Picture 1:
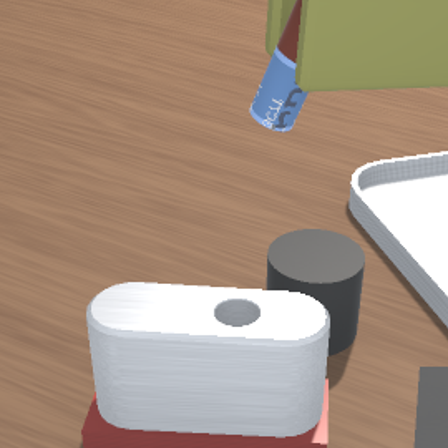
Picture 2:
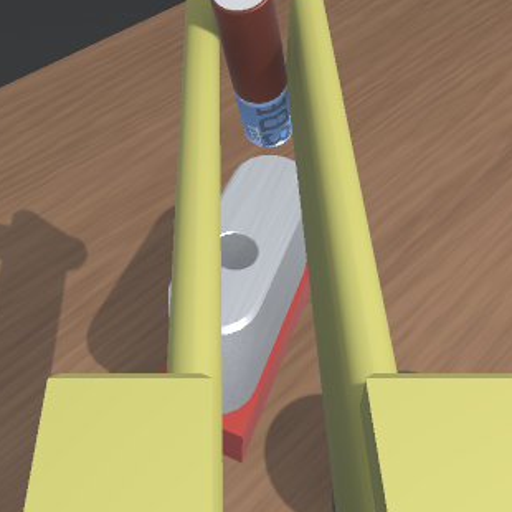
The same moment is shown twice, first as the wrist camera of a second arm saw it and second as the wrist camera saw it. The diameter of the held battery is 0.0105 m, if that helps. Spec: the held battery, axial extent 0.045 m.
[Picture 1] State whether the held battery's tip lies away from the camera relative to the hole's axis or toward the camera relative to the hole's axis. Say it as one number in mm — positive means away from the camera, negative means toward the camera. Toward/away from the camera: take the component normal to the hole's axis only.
9.0
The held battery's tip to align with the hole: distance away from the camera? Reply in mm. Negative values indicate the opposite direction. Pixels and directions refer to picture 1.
-9.0
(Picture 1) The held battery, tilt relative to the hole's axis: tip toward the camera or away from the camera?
Away
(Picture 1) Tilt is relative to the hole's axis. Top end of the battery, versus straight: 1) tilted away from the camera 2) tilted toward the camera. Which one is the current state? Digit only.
2
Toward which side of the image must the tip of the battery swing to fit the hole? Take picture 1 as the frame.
Right
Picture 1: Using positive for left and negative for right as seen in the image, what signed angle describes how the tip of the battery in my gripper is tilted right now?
20°
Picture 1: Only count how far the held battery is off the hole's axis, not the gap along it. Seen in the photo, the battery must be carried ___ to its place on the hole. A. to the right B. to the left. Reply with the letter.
B
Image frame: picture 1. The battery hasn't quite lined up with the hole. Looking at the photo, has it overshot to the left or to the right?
It has overshot to the right.
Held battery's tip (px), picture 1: [270, 119]
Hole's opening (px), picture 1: [237, 311]
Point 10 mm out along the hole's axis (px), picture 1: [237, 279]
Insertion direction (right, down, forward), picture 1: [-0.09, 0.81, 0.58]
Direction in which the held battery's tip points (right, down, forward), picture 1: [-0.43, 0.73, 0.53]
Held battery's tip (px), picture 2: [269, 125]
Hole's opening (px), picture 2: [235, 250]
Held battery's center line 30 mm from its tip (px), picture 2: [250, 38]
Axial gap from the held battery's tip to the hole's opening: 49.1 mm
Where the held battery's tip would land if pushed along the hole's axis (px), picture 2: [261, 282]
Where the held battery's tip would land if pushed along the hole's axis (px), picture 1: [265, 291]
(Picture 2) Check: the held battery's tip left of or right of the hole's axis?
Right
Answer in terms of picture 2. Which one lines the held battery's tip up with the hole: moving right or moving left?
Left
